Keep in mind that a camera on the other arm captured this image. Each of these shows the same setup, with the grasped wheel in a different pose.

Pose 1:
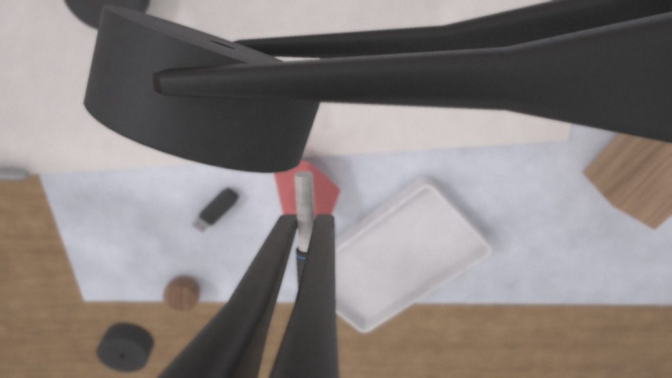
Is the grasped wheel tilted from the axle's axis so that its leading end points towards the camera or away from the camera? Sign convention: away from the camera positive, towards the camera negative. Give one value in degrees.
-2
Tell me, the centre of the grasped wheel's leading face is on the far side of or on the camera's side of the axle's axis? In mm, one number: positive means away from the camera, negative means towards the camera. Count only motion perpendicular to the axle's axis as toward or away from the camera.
-20
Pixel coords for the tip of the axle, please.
[303, 173]

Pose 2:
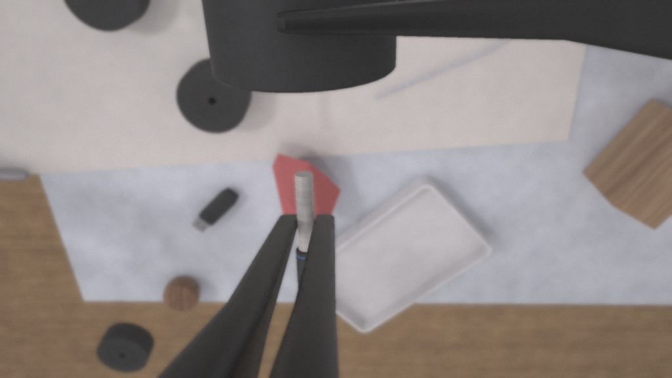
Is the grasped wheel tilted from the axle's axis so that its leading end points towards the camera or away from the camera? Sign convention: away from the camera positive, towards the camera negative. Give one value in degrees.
5
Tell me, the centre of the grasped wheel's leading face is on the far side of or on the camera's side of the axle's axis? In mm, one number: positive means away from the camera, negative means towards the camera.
0
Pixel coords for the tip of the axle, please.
[303, 173]
